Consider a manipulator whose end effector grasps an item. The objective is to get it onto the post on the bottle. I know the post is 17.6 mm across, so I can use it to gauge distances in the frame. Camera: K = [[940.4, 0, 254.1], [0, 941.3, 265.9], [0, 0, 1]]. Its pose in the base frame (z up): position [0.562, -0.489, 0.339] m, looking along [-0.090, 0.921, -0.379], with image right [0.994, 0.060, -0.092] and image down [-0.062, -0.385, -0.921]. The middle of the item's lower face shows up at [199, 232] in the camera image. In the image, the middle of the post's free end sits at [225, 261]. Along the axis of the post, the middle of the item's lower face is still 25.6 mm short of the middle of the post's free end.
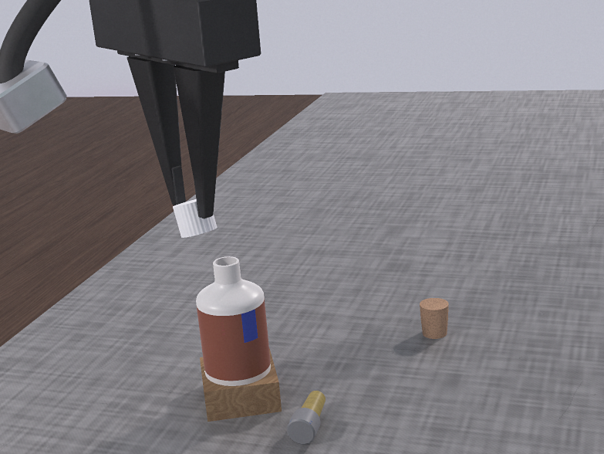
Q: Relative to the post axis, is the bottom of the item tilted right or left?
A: right
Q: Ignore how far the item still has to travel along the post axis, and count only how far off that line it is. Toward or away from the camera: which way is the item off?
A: Toward the camera
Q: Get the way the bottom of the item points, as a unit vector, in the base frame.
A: [0.19, -0.21, -0.96]
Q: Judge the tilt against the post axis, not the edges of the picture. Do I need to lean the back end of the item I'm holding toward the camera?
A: Yes.
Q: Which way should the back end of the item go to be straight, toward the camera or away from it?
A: Toward the camera, by 14°.
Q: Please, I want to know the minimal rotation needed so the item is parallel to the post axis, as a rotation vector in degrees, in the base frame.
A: [12, 11, 0]
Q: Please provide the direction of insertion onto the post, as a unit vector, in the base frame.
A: [0.00, 0.00, -1.00]
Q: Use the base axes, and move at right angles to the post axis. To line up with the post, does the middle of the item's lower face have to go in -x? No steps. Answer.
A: no
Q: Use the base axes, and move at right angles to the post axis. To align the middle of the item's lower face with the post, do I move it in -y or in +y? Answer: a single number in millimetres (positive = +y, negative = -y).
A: 10.7
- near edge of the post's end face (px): [226, 266]
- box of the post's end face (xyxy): [212, 256, 239, 266]
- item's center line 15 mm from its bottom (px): [193, 210]
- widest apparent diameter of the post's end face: 26 px
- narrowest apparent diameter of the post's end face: 10 px
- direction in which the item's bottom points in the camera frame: [0.26, 0.95, 0.15]
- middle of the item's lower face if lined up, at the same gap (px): [221, 225]
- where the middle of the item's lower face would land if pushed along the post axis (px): [203, 268]
